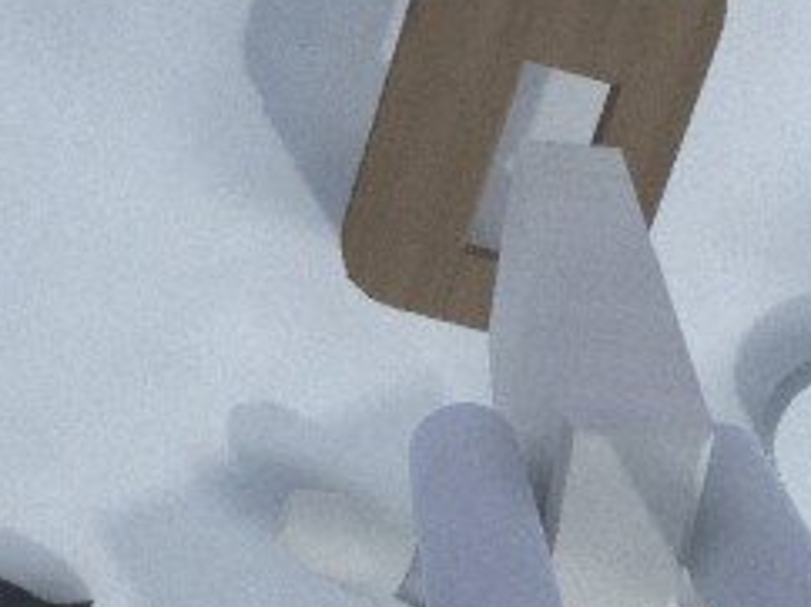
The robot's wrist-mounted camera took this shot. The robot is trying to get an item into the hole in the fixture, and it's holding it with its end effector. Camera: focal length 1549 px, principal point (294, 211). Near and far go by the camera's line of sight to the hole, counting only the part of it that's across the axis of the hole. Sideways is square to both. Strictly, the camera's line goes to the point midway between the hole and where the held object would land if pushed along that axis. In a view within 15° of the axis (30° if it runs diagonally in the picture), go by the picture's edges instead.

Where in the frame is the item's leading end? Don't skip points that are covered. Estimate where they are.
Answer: (551, 242)
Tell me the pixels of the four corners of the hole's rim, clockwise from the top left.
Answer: (526, 62), (614, 86), (551, 270), (466, 247)
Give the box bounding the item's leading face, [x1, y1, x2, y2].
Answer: [496, 143, 609, 336]
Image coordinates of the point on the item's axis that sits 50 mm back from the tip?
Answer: (587, 429)
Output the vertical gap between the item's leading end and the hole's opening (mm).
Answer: 27.4 mm
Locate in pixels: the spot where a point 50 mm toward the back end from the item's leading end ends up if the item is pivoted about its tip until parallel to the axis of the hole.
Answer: (626, 384)
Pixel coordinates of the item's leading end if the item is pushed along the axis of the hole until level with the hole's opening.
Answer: (522, 188)
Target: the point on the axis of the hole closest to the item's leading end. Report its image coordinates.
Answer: (569, 220)
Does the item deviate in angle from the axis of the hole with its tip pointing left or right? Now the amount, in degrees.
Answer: Right, 7°
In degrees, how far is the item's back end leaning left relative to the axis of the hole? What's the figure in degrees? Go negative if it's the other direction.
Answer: 7
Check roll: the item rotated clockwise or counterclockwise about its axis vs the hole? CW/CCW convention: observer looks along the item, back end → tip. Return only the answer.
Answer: Counterclockwise
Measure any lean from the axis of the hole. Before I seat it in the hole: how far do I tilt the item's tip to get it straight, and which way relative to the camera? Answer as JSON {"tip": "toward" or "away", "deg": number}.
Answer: {"tip": "away", "deg": 3}
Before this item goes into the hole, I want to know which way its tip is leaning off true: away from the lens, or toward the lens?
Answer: Toward the lens
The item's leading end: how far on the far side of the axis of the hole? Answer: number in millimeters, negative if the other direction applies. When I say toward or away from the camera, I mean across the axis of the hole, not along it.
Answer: 1.6
